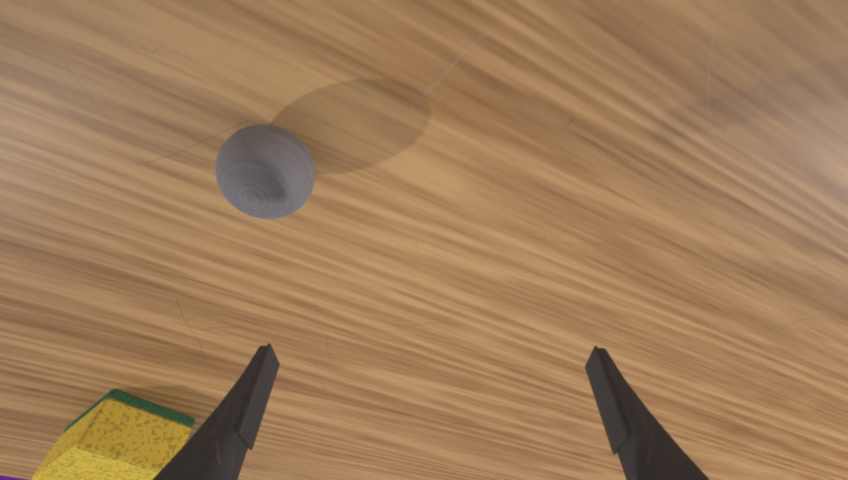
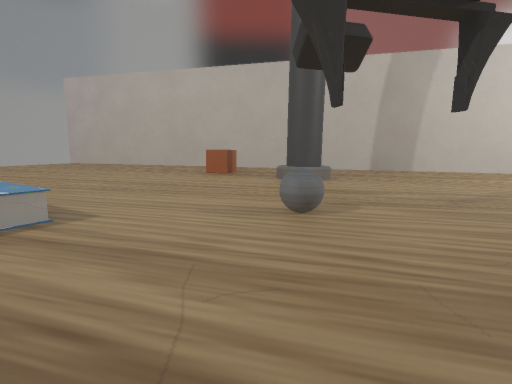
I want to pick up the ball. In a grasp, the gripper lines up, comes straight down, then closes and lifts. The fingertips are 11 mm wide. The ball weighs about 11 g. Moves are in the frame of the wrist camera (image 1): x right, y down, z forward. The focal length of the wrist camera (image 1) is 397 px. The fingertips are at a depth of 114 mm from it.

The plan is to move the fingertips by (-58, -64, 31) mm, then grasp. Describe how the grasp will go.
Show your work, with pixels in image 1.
Open fingertips: (149, 154) and (393, 154)
Their height above the table: 8 mm
Way in: clear.
The fingers overlap it by 25 mm from their tips.
Width at the pads: 32 mm
Once gripped, the pads press on it head-on.
Weight: about 11 g
Center of mass: (267, 172), 3 mm horizontally from the middle of where it's gripped
The pads can hold that.
Answer: It's held firmly, and lifts cleanly.
